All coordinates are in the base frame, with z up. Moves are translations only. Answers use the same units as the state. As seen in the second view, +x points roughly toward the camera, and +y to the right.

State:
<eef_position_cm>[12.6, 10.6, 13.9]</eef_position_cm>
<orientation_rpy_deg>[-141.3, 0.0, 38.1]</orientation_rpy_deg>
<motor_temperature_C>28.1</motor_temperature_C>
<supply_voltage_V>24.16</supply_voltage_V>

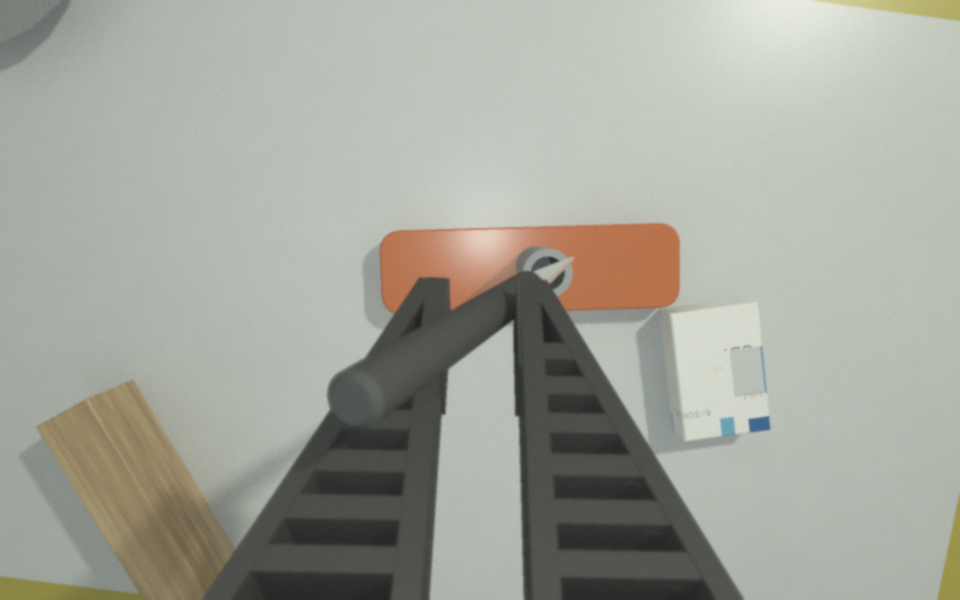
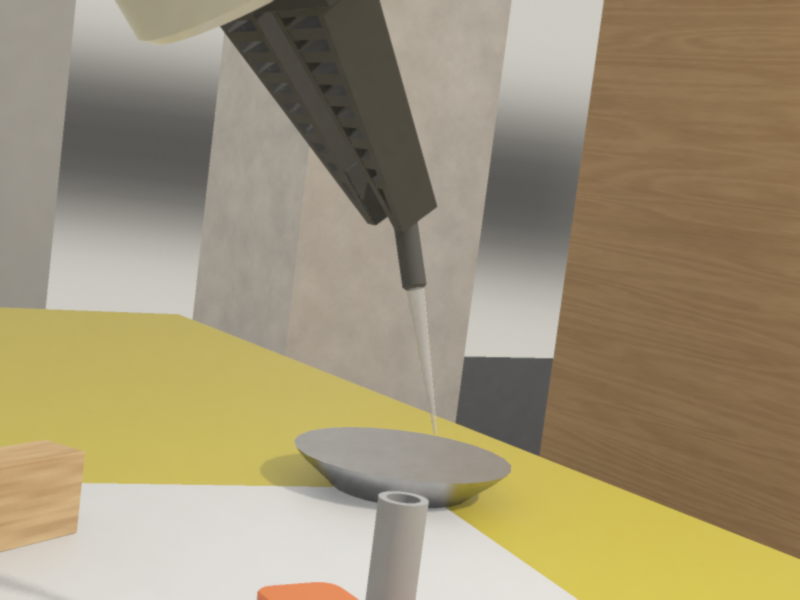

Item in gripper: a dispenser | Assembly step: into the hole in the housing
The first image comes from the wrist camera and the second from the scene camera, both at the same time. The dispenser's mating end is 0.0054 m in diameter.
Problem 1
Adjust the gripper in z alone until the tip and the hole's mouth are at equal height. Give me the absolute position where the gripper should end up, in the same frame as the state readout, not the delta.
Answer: [12.6, 10.6, 11.8]

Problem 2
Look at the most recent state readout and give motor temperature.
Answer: 28.1 C

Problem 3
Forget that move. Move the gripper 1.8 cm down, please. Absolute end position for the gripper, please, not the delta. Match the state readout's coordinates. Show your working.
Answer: Now at [12.6, 10.6, 13.9]
Move by [0.0, 0.0, -1.8]
x: 12.6 + 0.0 = 12.6
y: 10.6 + 0.0 = 10.6
z: 13.9 - 1.8 = 12.1
So: [12.6, 10.6, 12.1]
